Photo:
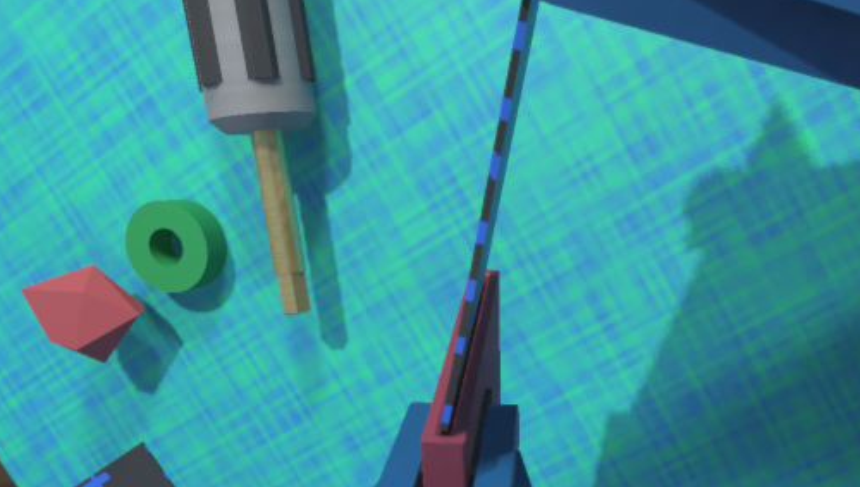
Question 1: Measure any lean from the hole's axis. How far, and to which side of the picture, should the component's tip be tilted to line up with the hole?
11° to the right
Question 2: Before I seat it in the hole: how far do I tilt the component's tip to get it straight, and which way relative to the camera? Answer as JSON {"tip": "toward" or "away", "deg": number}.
{"tip": "toward", "deg": 2}
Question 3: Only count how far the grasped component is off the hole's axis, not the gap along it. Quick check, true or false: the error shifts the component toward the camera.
True
